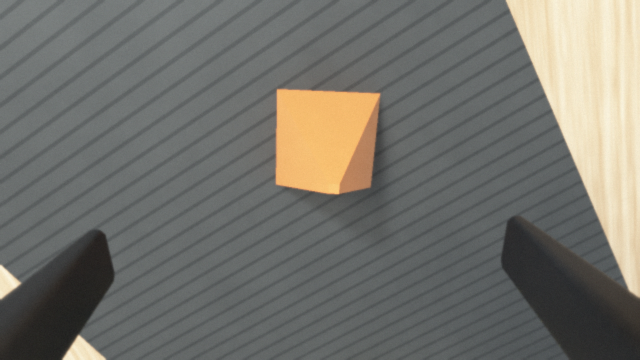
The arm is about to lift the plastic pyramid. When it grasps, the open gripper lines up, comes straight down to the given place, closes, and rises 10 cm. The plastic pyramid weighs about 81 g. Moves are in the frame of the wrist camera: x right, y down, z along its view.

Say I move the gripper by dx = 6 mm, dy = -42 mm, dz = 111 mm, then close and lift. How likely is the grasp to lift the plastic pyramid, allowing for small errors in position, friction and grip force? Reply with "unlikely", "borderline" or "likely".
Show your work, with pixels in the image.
Open fingertips: (231, 127) and (422, 122)
Their height above the table: 48 mm
Way in: clear.
Between the pads: nothing. They close 5 mm to the side of it.
Answer: unlikely

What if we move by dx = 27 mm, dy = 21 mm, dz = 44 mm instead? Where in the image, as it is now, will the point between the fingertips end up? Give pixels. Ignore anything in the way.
(394, 291)
